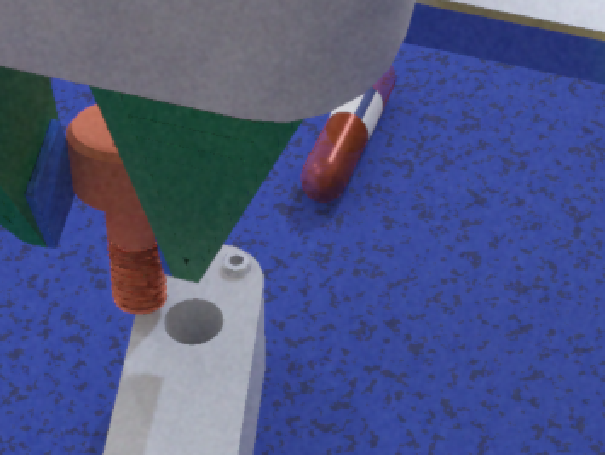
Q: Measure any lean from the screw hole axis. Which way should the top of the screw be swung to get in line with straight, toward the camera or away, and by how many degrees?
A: Toward the camera, 10°

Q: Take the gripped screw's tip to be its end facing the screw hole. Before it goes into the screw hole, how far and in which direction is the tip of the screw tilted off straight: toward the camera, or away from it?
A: 10° toward the camera

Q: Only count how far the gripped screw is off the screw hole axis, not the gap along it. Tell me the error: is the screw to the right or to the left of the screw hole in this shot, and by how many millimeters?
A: To the left, 9 millimeters

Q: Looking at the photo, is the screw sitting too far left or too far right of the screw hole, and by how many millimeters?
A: Too far left, 9 mm

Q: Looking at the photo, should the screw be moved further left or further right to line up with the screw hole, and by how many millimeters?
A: Further right, 9 mm

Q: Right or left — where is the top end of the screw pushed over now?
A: It is pushed over to the right.

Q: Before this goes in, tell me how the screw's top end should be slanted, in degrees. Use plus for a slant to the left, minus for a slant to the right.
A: +5°

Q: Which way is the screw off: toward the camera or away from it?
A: Away from the camera, 5 mm.

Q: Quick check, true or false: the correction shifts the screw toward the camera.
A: True

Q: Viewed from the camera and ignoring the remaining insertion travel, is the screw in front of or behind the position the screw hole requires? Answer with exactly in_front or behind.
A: behind
